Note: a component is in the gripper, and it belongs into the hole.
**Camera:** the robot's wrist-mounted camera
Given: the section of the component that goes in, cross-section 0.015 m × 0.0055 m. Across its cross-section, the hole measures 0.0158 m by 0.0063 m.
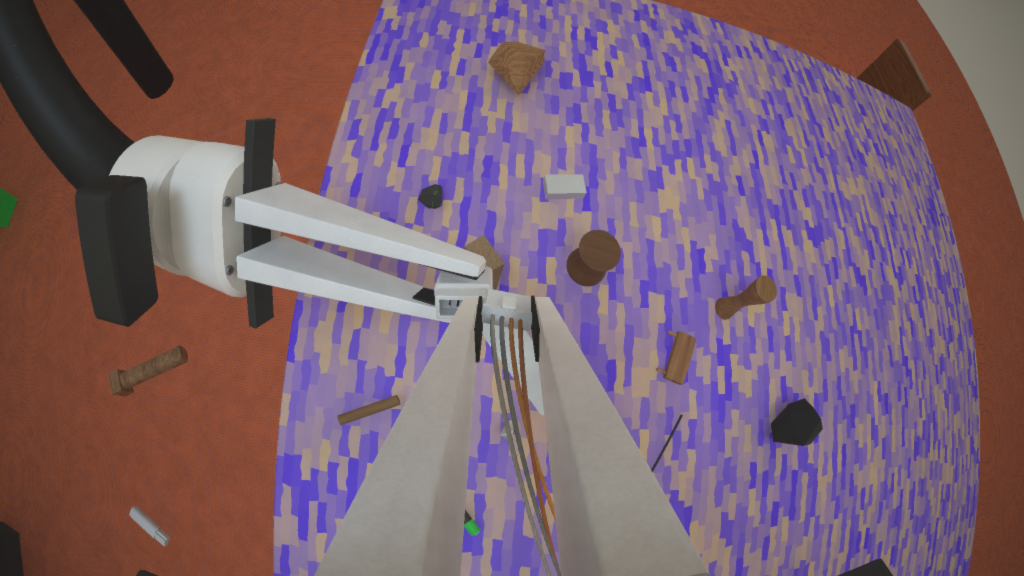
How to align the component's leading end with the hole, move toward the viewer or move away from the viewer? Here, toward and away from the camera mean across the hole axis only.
Away
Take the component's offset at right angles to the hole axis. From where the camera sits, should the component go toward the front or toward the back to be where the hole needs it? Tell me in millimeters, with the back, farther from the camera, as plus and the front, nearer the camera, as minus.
+5 mm
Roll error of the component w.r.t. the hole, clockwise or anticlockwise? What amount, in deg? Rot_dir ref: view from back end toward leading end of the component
10.1° clockwise
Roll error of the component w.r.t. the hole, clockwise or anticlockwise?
Clockwise
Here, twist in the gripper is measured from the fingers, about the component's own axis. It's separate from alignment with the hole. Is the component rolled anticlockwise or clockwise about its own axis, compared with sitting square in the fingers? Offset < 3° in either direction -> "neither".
Clockwise
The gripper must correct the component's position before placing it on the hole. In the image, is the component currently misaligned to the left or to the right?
To the right
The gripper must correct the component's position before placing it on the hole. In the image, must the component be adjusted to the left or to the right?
To the left
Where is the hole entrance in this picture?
(461, 307)
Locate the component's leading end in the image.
(508, 299)
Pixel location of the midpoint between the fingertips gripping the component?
(506, 310)
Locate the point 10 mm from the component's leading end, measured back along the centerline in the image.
(507, 310)
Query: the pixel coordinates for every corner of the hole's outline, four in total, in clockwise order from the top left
(439, 299), (482, 300), (483, 315), (439, 315)
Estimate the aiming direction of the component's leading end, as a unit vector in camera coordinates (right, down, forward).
[0.02, -0.35, 0.94]
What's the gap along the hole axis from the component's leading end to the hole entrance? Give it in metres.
0.001 m
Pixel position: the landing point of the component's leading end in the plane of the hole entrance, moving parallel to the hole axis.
(508, 298)
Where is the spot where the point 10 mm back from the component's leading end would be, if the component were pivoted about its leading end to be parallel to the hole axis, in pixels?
(508, 311)
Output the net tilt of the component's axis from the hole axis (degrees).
2.9
